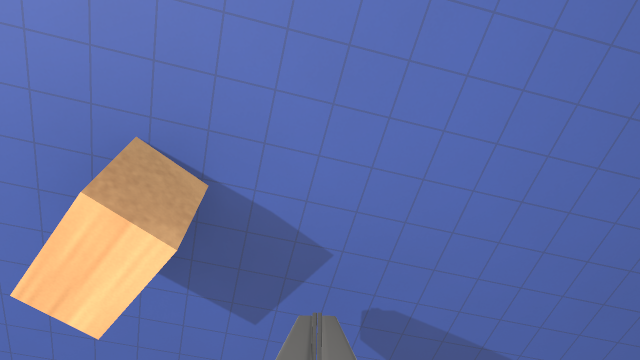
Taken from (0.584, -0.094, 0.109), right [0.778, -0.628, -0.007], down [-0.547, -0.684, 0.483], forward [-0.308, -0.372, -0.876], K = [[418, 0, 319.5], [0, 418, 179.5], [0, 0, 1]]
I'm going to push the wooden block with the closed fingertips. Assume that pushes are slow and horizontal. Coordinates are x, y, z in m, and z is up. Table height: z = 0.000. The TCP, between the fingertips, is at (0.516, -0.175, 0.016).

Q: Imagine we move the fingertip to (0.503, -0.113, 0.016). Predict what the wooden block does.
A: It slides, and turns counterclockwise by about 40° (seen from above).

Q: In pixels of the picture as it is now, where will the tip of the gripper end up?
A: (137, 225)

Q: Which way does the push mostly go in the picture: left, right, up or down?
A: left

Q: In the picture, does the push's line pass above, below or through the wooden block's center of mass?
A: Above it

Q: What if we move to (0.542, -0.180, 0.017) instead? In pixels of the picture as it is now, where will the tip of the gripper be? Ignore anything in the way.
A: (394, 302)
